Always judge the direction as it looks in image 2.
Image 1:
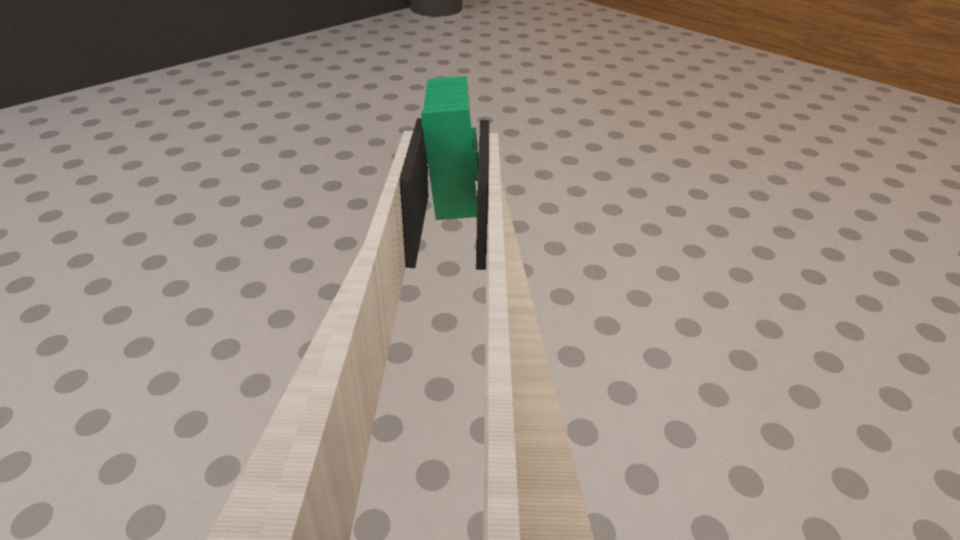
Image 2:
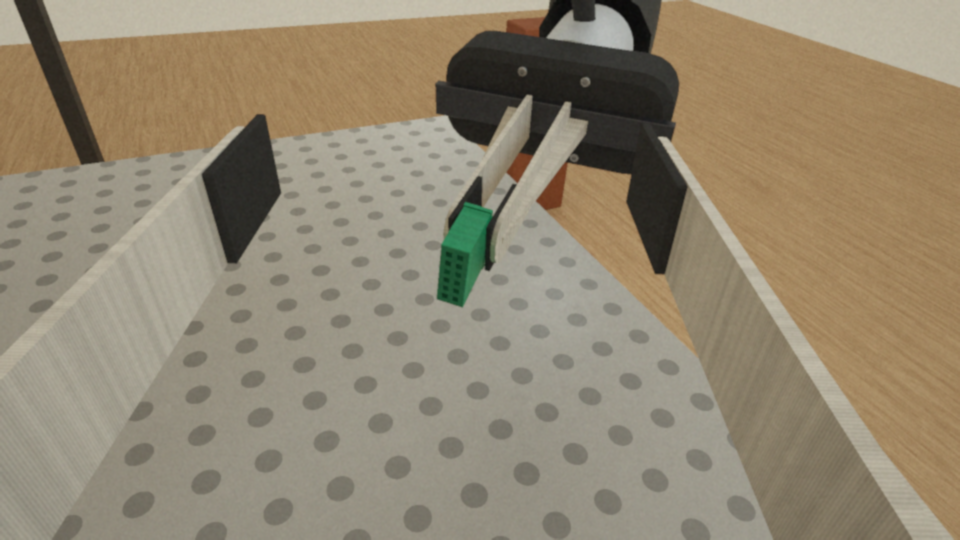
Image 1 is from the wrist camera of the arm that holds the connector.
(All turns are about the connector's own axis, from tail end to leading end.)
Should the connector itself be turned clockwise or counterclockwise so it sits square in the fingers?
Counterclockwise
